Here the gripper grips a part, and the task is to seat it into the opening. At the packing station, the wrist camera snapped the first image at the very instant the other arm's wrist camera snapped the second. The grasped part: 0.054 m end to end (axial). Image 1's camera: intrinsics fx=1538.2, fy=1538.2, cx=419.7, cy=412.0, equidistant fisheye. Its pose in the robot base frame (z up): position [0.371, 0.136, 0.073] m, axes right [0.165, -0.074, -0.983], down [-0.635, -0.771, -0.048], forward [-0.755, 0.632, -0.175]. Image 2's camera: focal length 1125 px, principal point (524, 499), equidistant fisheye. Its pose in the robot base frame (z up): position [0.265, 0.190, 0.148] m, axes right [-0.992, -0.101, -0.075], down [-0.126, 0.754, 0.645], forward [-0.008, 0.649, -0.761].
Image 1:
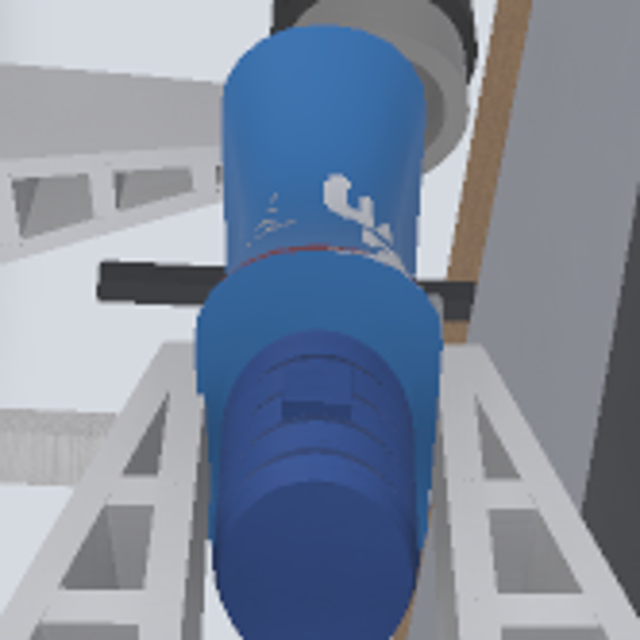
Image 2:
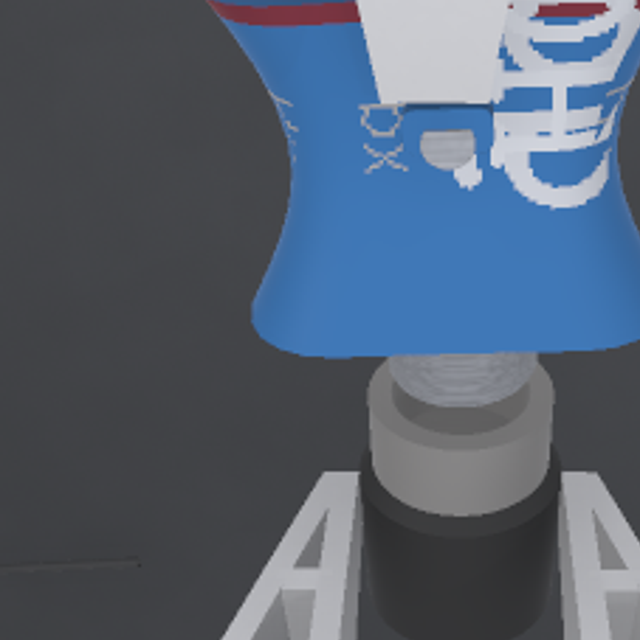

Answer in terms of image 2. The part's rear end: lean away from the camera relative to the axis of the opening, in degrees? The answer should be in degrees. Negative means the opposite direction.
0
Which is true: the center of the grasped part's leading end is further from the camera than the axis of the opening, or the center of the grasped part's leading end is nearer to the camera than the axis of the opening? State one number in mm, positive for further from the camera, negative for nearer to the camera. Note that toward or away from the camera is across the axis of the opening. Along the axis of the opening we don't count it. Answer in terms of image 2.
-5.2
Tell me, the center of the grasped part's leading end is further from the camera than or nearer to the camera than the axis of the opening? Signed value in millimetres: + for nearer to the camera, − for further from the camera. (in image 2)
5.2
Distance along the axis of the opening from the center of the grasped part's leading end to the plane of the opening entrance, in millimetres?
7.3 mm
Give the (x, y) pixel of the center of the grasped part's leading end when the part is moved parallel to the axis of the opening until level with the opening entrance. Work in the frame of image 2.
(462, 421)
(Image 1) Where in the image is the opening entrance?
(374, 111)
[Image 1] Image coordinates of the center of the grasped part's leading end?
(323, 156)
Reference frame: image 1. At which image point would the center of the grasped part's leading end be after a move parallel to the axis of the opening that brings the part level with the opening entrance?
(323, 113)
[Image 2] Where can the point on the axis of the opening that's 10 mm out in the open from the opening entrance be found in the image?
(461, 311)
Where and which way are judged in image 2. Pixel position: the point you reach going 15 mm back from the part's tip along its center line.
(456, 229)
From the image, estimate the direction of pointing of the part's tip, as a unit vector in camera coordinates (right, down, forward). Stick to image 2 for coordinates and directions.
[0.00, 0.73, 0.69]
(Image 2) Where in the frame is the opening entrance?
(460, 390)
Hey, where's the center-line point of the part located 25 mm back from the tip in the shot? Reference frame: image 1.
(319, 321)
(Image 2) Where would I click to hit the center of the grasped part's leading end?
(463, 363)
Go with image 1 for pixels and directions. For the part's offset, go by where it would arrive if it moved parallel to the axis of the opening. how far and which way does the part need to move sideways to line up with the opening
5.2 mm right
